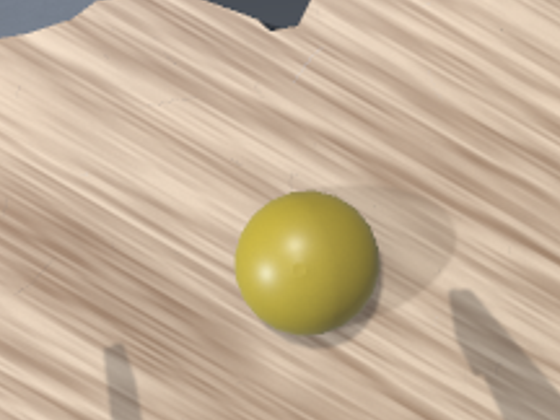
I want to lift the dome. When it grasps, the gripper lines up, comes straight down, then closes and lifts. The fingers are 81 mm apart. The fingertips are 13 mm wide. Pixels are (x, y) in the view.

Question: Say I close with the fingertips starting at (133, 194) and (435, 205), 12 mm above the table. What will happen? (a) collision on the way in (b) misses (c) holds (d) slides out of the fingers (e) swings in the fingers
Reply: d
